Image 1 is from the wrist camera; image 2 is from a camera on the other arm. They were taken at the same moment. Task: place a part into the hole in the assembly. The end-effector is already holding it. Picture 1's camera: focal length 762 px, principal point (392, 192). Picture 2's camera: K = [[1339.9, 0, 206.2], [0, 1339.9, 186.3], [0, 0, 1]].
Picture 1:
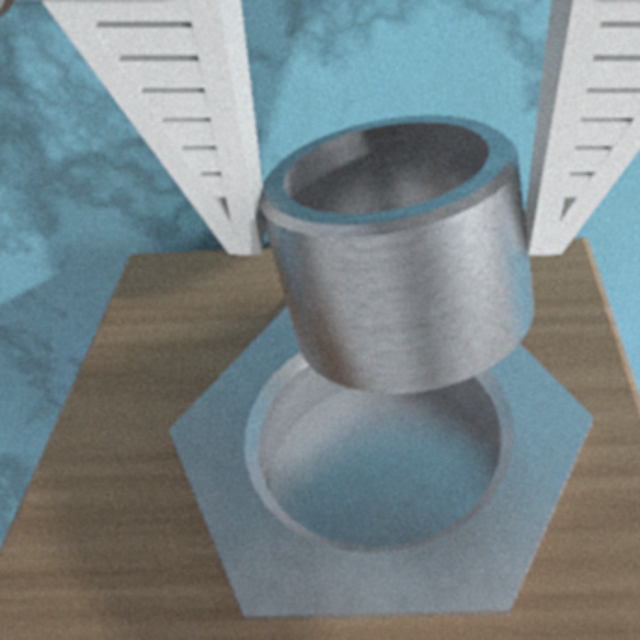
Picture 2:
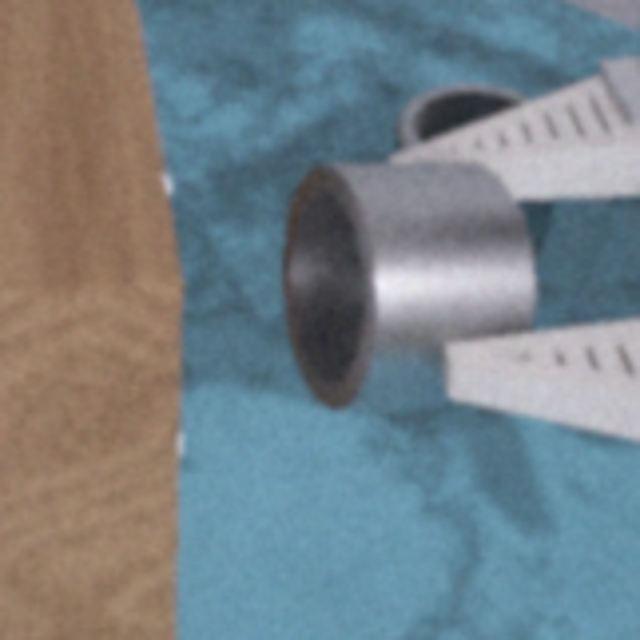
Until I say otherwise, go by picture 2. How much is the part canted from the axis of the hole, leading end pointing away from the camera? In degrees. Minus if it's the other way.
-11
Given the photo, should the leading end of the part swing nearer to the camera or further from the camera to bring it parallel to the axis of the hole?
further
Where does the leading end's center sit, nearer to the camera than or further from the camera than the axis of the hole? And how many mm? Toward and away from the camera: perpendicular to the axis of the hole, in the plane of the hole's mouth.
nearer, 4.0 mm
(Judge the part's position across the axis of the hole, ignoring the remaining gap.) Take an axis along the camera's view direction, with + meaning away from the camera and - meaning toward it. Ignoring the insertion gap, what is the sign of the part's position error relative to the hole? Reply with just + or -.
-
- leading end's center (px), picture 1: (413, 311)
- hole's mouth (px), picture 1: (379, 423)
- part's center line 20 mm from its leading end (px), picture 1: (391, 194)
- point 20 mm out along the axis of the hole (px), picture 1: (371, 339)
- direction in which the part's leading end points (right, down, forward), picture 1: [0.17, 0.88, 0.44]
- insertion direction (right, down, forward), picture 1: [0.05, 0.82, 0.57]
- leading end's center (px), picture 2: (325, 286)
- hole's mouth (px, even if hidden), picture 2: (153, 262)
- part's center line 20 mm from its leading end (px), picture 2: (448, 280)
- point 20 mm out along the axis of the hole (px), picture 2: (286, 253)
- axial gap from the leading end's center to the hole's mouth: 24.7 mm
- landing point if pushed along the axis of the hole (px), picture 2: (158, 299)
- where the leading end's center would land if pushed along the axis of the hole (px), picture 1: (418, 417)
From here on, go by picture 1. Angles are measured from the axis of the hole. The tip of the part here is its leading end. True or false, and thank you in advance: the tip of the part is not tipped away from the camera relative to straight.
True
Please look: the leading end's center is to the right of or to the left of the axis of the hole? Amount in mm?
right, 6.7 mm
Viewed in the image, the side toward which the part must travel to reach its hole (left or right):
Left
